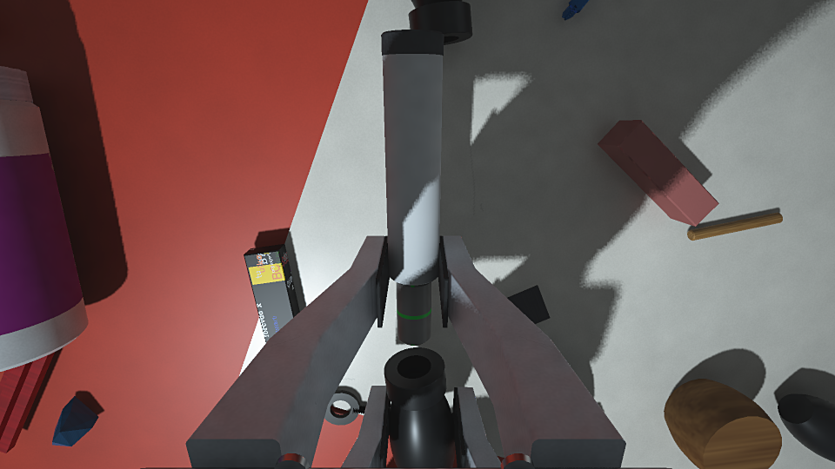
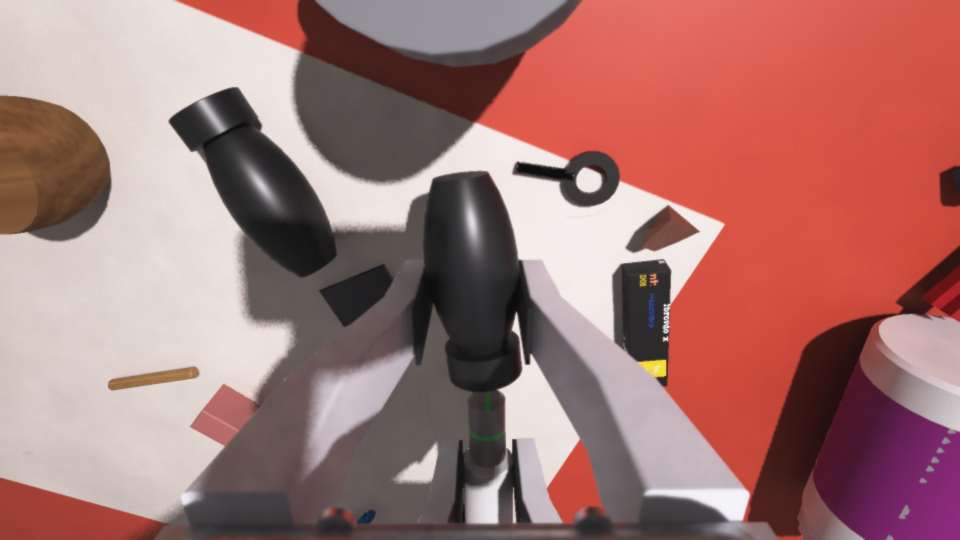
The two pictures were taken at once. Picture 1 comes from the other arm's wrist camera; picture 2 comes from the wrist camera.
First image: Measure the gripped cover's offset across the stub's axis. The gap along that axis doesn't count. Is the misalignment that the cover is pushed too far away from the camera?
No
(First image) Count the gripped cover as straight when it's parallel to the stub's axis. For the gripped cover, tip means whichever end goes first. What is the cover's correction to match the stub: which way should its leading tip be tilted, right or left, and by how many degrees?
Right, 5 degrees
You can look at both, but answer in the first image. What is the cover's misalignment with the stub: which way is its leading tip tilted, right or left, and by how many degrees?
Left, 5 degrees
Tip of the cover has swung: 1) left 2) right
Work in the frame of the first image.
1
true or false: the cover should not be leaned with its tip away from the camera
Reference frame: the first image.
false
